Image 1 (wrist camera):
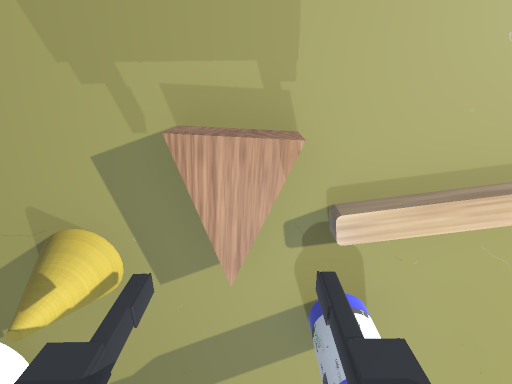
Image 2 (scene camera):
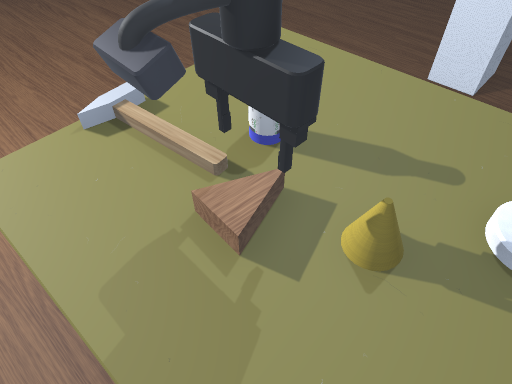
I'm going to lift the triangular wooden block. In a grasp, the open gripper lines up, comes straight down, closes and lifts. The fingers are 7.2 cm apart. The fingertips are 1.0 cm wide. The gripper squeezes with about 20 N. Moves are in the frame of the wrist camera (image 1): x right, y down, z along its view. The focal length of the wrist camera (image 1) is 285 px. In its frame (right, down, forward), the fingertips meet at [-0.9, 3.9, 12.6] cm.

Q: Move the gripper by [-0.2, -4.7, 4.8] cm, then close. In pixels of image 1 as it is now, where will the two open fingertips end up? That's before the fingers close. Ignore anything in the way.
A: [178, 179] and [296, 178]

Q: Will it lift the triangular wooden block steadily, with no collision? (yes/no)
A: yes

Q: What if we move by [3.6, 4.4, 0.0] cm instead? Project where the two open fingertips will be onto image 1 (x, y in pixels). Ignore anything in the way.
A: [233, 382] and [396, 380]

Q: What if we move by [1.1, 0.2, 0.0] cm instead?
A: [177, 287] and [341, 285]

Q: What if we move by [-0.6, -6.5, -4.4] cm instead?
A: [77, 105] and [326, 102]

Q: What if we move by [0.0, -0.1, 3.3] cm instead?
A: [174, 261] and [303, 260]

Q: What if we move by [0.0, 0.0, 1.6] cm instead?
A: [164, 272] and [309, 270]

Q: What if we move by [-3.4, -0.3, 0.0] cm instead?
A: [77, 274] and [240, 272]

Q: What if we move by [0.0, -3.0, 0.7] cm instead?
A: [158, 212] and [312, 210]
